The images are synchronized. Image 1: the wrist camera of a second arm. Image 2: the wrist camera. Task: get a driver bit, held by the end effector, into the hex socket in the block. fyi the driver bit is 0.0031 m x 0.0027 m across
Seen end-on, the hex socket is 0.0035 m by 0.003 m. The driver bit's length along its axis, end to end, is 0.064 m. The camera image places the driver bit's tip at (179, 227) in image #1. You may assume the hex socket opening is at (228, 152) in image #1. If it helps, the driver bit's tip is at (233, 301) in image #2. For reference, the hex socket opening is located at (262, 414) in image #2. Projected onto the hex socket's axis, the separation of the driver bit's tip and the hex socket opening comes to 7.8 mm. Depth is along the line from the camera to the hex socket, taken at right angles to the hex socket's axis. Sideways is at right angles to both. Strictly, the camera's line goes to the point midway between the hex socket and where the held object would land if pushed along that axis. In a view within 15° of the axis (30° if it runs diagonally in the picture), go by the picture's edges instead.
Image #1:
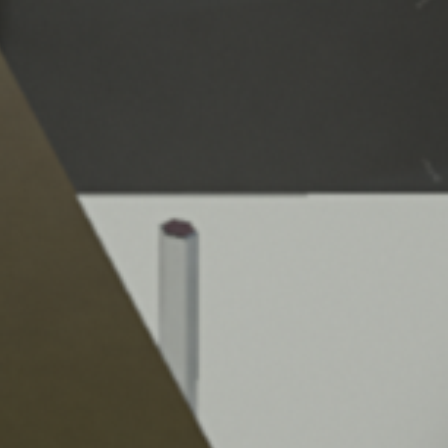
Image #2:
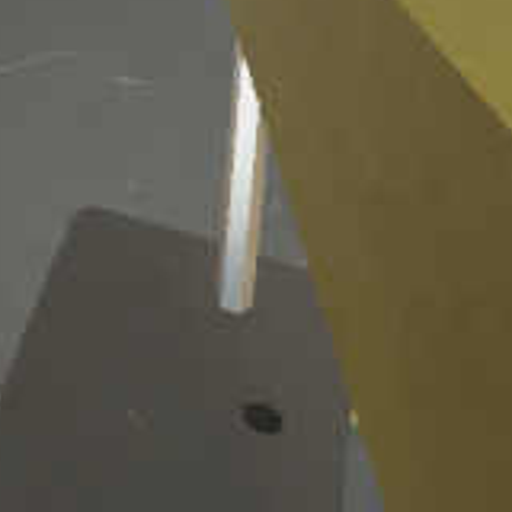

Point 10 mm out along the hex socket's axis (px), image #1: (222, 277)
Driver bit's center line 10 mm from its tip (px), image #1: (178, 345)
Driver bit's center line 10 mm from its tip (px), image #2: (242, 199)
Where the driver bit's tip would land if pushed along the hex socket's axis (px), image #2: (225, 381)
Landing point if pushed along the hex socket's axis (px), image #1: (183, 131)
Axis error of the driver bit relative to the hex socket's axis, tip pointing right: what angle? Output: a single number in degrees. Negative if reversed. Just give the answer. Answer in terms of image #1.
-2.0
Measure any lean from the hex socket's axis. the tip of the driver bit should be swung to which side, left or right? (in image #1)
right
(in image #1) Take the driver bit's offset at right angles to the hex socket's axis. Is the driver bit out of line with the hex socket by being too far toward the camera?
No
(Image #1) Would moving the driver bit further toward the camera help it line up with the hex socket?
Yes
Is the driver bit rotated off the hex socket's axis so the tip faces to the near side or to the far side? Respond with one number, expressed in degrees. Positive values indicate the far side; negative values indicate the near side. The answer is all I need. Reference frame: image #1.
-0.9
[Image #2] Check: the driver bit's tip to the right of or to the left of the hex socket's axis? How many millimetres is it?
3.2 mm left
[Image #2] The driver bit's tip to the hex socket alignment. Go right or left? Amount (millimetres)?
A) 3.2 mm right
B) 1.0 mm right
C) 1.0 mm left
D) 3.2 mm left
A
